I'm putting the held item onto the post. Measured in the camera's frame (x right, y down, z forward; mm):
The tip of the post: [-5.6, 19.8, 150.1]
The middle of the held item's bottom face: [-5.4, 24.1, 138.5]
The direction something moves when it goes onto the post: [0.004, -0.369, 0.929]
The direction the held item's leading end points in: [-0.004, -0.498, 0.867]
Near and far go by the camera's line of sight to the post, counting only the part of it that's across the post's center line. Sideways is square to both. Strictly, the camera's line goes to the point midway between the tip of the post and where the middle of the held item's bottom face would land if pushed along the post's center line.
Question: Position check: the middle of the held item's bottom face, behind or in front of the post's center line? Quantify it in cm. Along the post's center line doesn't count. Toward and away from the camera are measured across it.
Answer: 0.0 cm
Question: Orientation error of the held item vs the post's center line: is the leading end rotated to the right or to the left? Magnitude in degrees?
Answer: Left, 1°
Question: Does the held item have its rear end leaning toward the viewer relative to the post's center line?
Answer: No
